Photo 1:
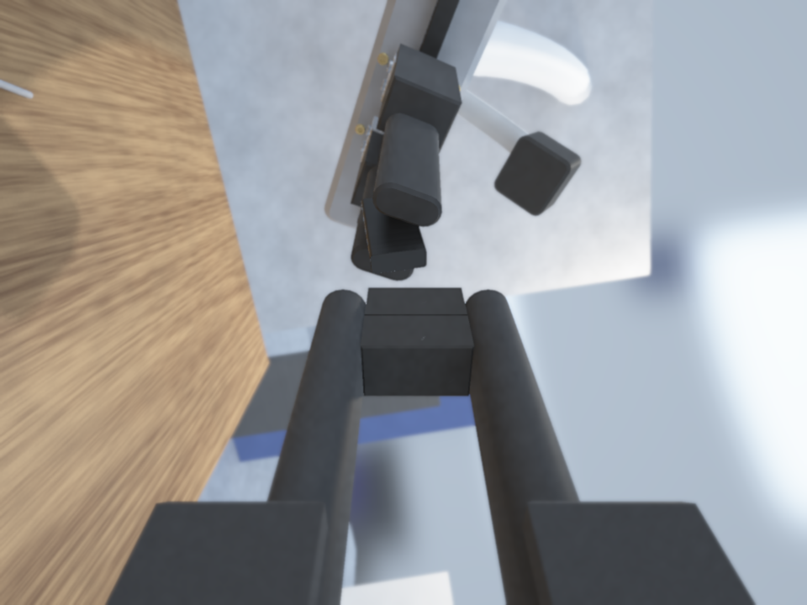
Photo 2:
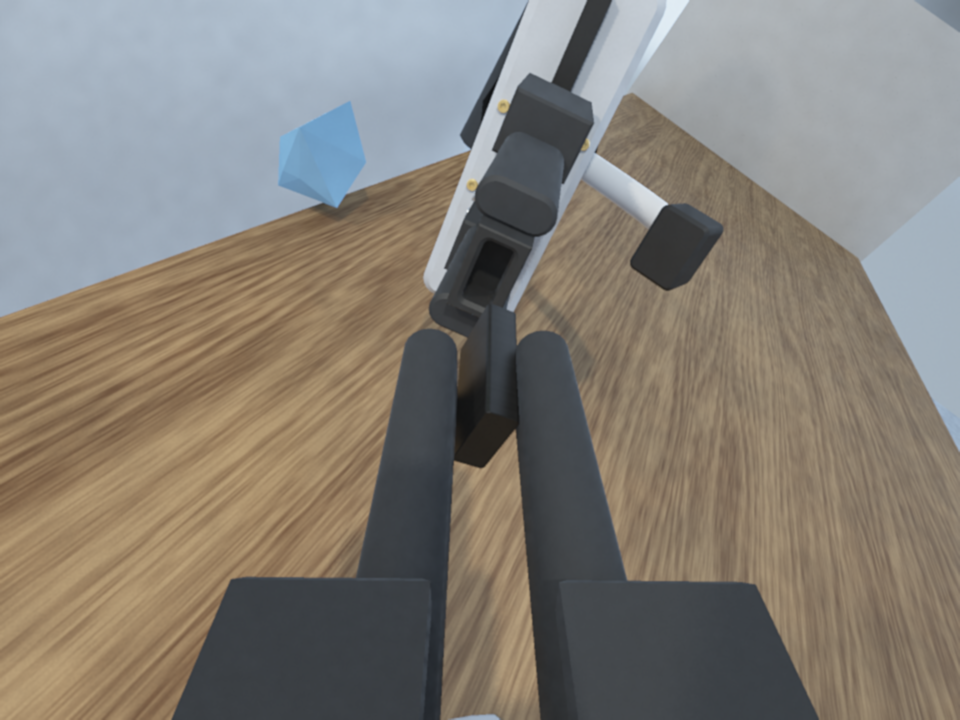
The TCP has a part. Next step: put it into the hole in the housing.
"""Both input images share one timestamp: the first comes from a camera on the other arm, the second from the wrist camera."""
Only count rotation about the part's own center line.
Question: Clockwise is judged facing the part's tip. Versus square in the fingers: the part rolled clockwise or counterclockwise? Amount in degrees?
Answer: Counterclockwise, 23°

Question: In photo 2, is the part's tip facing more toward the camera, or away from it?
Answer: Away

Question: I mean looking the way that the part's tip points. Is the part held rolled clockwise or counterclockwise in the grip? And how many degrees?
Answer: Clockwise, 23°

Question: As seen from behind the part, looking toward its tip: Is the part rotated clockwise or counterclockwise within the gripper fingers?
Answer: Clockwise
